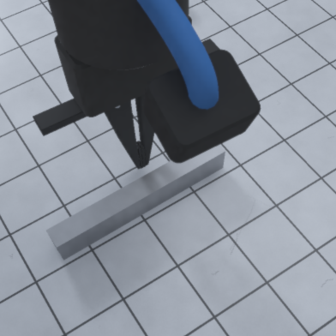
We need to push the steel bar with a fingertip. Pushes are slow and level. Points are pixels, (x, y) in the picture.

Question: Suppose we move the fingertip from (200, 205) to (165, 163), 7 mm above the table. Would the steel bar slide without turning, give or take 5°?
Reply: No.
